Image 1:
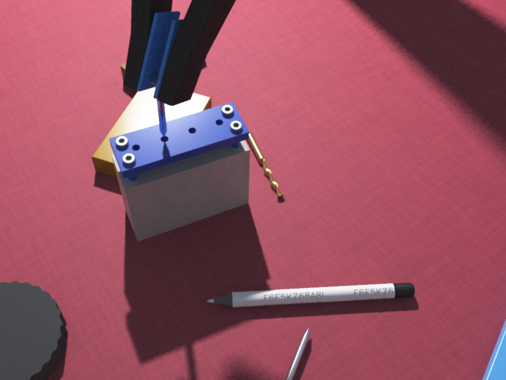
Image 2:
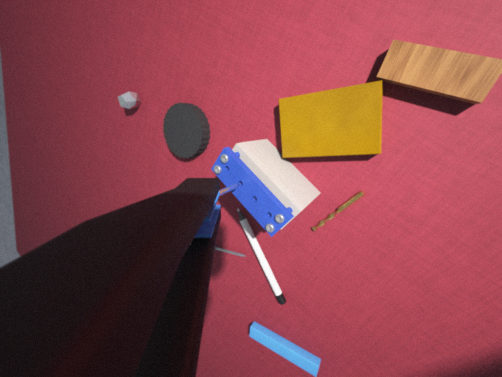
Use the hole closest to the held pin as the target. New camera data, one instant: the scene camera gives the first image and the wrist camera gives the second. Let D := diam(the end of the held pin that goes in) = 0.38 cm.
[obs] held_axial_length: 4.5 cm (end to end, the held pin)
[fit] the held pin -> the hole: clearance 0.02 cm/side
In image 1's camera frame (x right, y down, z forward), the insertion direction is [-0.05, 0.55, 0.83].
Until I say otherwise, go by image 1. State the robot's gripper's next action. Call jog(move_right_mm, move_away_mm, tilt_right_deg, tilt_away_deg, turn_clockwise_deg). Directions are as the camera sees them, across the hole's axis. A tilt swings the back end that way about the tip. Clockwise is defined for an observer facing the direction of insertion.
jog(0.1, -0.1, -1, 0, 0)
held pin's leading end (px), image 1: (164, 136)
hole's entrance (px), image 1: (164, 138)
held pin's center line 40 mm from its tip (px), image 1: (158, 84)
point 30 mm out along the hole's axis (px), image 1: (159, 100)
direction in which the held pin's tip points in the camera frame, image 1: [-0.07, 0.55, 0.84]
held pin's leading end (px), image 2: (239, 184)
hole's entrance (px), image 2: (240, 183)
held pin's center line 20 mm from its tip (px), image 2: (221, 192)
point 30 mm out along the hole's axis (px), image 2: (213, 195)
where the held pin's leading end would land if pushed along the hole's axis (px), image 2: (240, 183)
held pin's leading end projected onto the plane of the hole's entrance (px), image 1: (164, 138)
